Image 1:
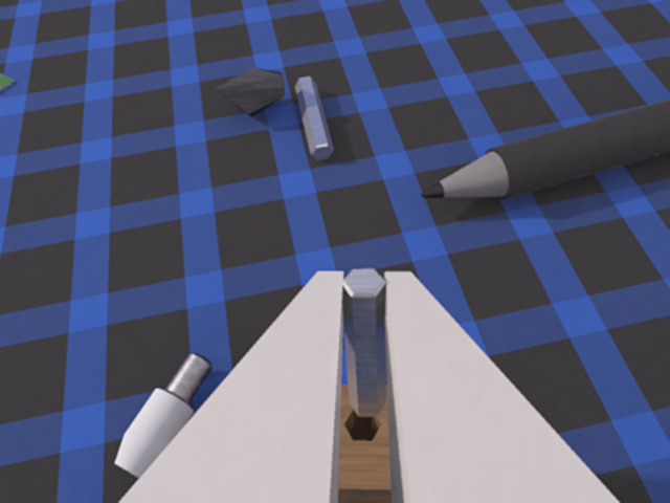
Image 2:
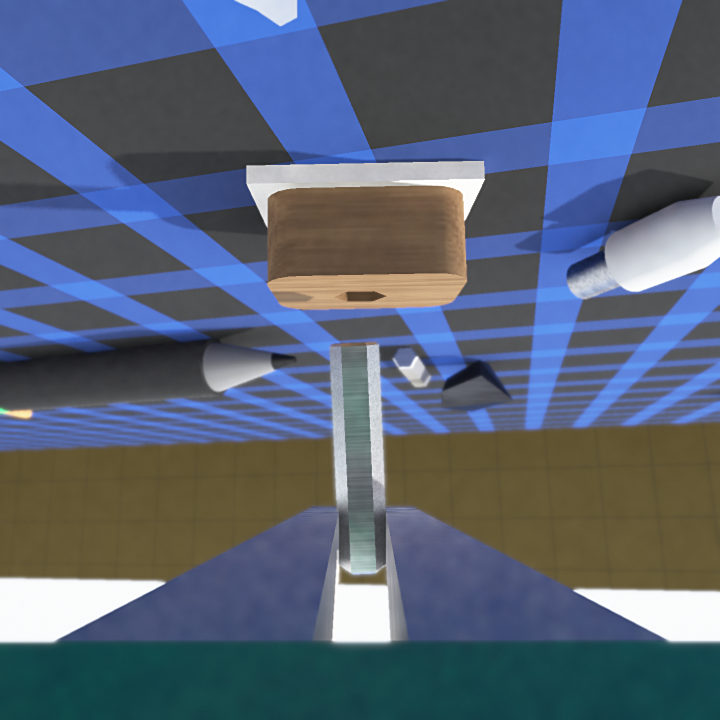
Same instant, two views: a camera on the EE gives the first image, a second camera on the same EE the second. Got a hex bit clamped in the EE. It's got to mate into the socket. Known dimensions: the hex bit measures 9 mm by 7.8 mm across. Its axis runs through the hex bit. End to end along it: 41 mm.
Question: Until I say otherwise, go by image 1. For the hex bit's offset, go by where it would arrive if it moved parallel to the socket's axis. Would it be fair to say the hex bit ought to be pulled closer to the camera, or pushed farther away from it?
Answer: pulled
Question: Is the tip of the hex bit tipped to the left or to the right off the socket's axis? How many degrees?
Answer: Right, 1 degree
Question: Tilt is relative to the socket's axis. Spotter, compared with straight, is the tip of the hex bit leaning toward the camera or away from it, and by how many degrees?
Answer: Toward the camera, 10°
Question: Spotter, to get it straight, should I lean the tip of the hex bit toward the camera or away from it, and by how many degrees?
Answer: Away from the camera, 10°
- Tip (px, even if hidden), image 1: [367, 403]
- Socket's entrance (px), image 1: [362, 424]
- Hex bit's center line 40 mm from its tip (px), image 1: [363, 285]
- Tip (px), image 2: [353, 342]
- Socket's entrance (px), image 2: [360, 296]
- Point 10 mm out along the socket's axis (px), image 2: [361, 352]
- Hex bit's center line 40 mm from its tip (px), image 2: [363, 559]
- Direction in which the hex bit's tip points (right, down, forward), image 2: [-0.04, -1.00, -0.05]
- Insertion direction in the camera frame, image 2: [-0.02, -0.99, 0.12]
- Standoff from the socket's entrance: 7.9 mm
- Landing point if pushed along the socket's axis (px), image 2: [353, 299]
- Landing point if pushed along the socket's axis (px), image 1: [367, 416]
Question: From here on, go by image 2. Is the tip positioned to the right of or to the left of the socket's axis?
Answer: Left
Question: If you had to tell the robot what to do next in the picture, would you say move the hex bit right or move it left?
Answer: I'd say move it right.
